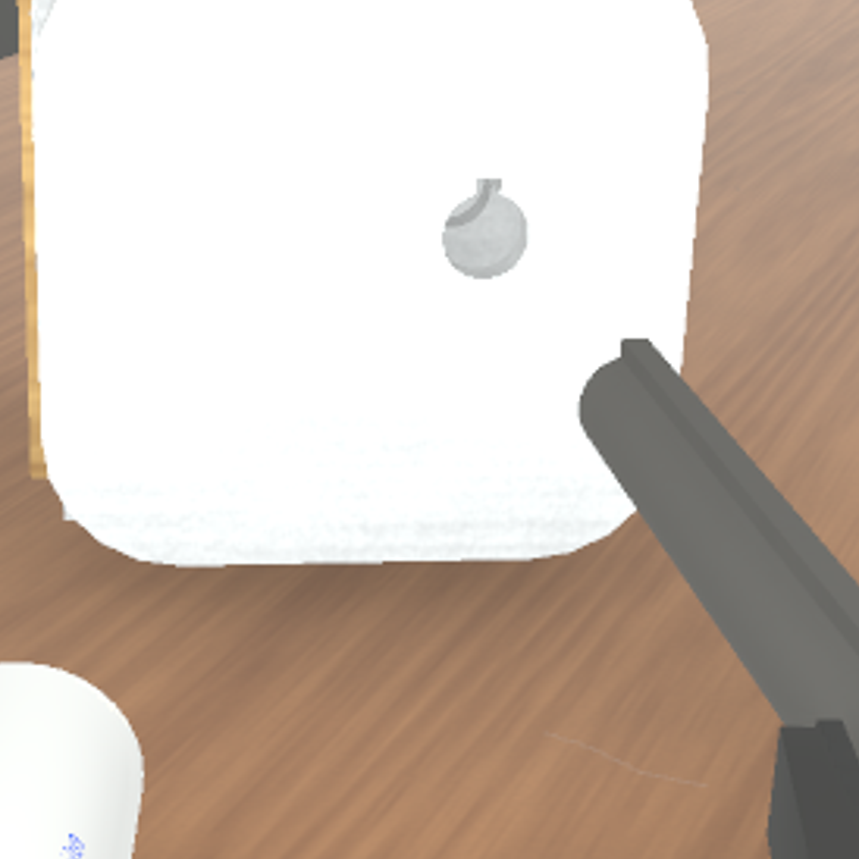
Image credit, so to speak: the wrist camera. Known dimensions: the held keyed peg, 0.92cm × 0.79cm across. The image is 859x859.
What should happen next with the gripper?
Move the held keyed peg 3.1 mm to the left and 1.7 mm toward the top of the picture. Then guide it straight in.

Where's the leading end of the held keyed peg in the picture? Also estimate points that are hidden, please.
[627, 402]

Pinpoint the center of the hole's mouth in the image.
[485, 236]

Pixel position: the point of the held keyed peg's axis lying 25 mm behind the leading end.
[717, 521]

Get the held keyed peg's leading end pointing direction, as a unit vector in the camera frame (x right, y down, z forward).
[-0.11, -0.42, 0.90]

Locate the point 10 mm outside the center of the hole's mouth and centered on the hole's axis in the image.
[505, 265]

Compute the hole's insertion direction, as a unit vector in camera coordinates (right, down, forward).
[-0.10, -0.43, 0.90]

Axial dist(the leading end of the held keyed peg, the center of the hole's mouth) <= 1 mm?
no

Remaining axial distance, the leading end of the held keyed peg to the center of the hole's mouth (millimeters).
43.2 mm

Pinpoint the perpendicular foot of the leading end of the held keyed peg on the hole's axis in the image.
[588, 382]

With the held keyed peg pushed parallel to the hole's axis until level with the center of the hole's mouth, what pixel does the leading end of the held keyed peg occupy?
[518, 253]
